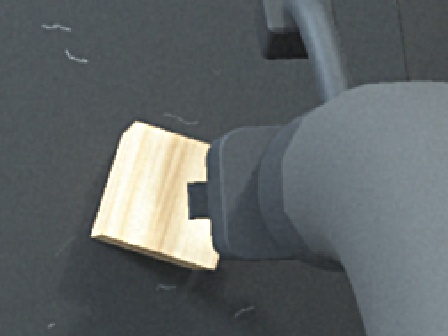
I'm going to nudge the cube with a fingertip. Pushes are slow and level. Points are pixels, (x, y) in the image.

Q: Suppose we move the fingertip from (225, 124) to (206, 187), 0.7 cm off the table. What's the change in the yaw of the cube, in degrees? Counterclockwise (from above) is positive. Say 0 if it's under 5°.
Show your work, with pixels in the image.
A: In the image, it goes mostly down.
The center of mass is at (166, 198). Projected to the push's height, it's at (159, 201).
The push's line passes right of the center of mass.
Pushing down, right of the center of mass, turns it clockwise.
Answer: -14
